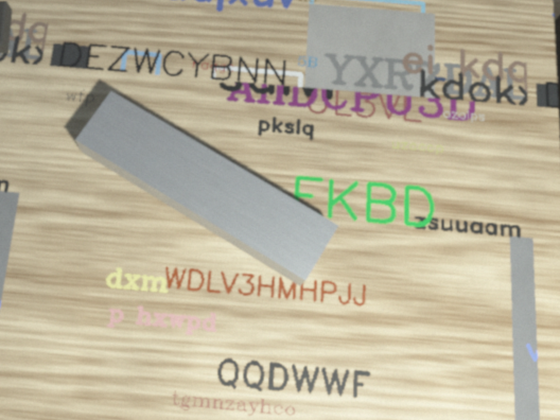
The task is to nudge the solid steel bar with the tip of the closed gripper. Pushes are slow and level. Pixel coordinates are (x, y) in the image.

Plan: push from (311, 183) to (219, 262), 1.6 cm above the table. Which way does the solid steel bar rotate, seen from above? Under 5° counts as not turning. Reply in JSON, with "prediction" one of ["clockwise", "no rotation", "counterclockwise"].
{"prediction": "clockwise"}
